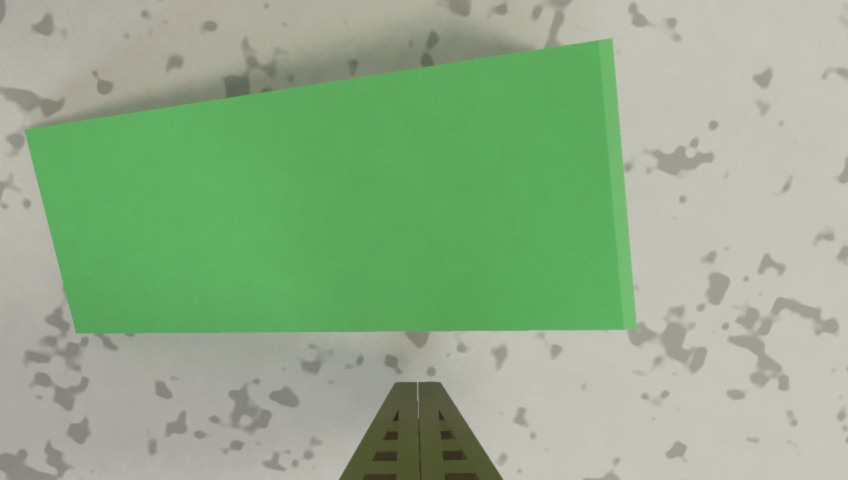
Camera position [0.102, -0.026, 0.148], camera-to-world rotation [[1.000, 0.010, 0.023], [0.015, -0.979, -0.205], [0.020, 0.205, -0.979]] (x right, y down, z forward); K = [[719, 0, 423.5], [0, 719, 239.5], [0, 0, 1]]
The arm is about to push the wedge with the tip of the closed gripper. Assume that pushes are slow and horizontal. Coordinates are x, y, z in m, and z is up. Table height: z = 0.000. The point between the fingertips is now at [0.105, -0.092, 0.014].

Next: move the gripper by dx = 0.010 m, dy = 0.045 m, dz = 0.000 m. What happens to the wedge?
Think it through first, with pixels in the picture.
The push goes from [417, 420] to [472, 201].
In the picture, it goes mostly up.
The center of mass is at [379, 196].
The push's line passes right of the center of mass.
Pushing up, right of the center of mass, turns it counterclockwise.
Answer: It slides, and turns counterclockwise by about 20° (seen from above).

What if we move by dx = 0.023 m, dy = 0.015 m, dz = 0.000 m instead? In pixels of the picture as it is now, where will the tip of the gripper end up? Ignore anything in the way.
[533, 349]
